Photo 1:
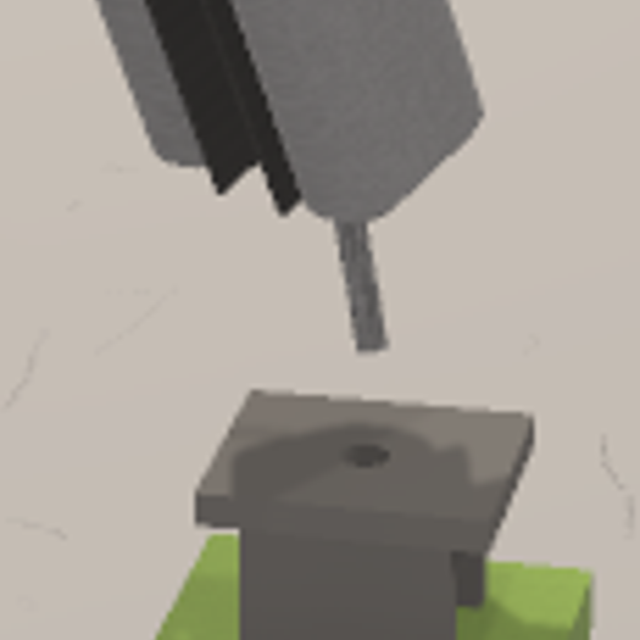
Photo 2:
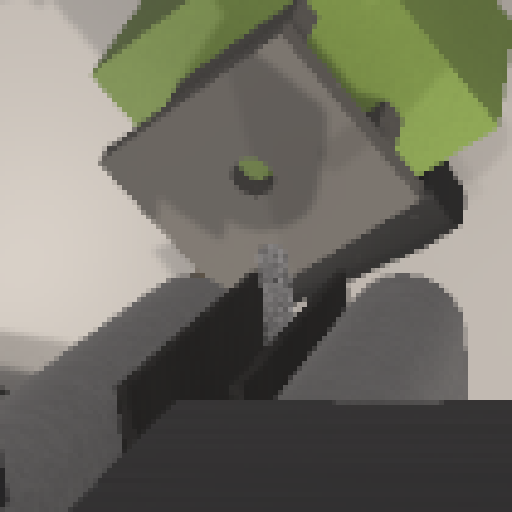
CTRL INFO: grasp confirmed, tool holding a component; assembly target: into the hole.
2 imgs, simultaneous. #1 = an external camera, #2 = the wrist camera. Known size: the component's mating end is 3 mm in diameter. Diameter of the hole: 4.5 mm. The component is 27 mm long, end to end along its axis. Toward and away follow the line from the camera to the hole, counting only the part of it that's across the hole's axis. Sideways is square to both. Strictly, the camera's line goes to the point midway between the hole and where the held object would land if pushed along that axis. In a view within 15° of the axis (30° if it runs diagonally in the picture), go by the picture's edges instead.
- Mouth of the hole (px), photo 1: (364, 455)
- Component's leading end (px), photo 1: (372, 349)
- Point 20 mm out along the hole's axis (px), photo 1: (366, 246)
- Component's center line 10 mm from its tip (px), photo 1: (353, 240)
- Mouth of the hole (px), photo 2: (253, 177)
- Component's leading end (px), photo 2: (271, 255)
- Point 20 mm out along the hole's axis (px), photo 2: (205, 294)
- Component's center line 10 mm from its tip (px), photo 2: (278, 317)
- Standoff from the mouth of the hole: 0.008 m
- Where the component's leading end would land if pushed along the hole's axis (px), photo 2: (287, 211)
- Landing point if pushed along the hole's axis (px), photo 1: (371, 431)
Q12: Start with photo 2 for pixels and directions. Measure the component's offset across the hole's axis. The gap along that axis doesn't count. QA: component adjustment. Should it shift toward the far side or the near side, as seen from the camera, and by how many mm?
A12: Near side, 2 mm
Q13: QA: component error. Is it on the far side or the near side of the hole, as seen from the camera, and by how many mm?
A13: Far side, 2 mm
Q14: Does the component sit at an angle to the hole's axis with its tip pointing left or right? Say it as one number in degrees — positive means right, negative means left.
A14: -14
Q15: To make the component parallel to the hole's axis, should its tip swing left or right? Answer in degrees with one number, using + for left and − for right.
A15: -14
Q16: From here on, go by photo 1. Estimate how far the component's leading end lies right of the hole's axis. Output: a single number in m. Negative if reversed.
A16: 0.001
